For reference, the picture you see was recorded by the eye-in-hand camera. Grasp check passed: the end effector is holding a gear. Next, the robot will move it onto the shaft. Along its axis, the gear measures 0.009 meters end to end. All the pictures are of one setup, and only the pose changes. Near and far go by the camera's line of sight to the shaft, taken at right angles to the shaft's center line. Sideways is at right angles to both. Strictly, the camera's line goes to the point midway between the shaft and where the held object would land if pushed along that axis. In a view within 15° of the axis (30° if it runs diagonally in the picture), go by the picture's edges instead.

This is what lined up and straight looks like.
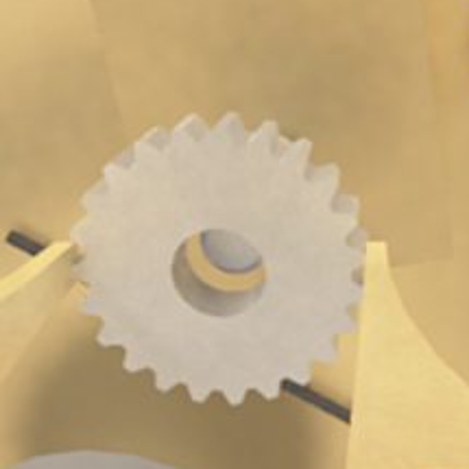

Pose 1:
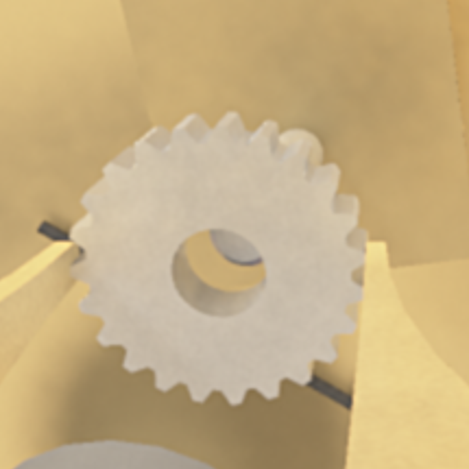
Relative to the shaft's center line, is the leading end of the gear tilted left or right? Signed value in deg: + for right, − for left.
-4
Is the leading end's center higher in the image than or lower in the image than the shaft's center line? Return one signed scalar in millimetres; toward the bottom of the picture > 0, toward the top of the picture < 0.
+1.3
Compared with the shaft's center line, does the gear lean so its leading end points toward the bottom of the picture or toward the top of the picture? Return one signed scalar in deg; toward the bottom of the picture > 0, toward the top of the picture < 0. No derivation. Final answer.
0

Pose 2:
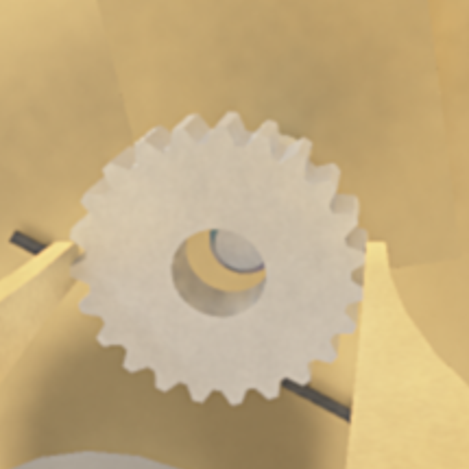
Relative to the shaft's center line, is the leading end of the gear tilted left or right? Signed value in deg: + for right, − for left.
0
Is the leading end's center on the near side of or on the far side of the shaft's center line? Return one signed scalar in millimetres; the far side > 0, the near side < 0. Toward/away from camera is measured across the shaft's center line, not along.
+0.9
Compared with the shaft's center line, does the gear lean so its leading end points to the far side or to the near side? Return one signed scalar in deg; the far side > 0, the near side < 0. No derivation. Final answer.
0

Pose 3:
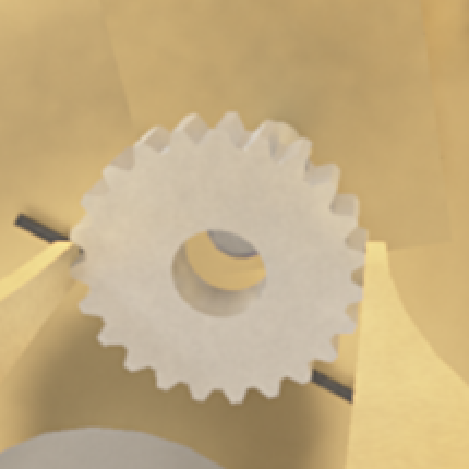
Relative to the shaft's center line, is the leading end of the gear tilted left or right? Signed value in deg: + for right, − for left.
0
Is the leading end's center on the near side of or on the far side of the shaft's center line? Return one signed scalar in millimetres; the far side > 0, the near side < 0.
-0.1
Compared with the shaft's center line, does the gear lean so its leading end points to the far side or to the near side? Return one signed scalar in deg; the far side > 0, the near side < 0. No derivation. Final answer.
0

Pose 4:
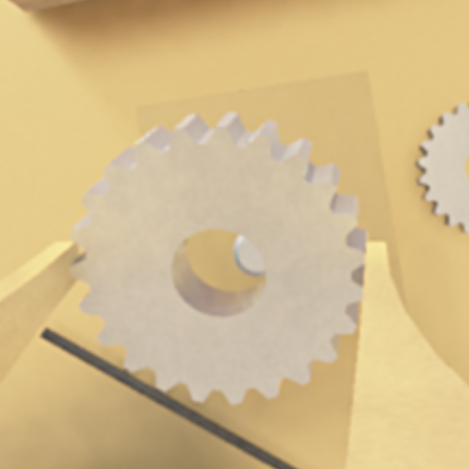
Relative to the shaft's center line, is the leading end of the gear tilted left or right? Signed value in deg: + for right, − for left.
+4
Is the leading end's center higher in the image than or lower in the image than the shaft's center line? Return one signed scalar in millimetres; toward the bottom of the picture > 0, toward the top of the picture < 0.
-2.0
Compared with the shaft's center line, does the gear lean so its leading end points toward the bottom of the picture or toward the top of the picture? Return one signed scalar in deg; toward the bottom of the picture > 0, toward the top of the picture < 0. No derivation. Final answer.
-18
